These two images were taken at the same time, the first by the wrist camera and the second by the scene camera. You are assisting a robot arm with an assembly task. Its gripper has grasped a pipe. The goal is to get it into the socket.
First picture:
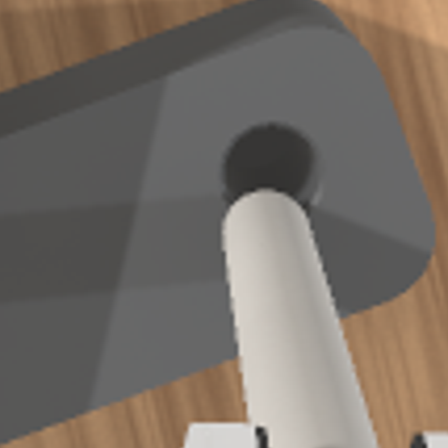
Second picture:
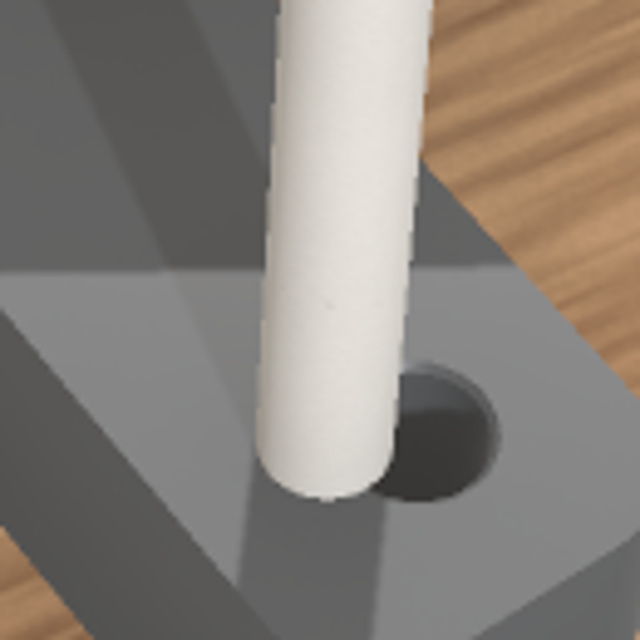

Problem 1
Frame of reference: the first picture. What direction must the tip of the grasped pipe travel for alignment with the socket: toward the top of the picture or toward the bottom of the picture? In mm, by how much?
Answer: 6 mm up
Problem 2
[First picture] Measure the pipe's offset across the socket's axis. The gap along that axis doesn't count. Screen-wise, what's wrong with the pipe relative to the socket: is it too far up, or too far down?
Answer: It's too far down on the screen.
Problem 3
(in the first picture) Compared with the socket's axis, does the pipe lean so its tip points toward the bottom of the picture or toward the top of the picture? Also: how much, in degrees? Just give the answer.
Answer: 0°
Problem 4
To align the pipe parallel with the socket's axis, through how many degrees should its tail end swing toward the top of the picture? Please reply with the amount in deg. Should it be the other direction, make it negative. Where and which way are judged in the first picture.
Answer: 0
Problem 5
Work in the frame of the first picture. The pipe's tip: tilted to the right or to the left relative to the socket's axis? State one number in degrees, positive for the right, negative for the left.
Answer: +2
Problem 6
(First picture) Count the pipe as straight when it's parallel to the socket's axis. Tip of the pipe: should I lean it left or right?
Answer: Left.
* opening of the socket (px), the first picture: [272, 175]
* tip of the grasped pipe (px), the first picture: [266, 233]
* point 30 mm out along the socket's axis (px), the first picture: [303, 247]
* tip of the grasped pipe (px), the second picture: [324, 441]
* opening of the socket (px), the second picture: [415, 432]
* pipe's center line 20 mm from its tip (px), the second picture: [336, 270]
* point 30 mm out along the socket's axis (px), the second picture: [444, 184]
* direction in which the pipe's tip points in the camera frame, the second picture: [0.03, 0.64, 0.77]
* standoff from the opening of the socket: 0 mm
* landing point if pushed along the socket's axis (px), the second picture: [324, 443]
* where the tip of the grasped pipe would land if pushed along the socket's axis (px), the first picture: [265, 232]
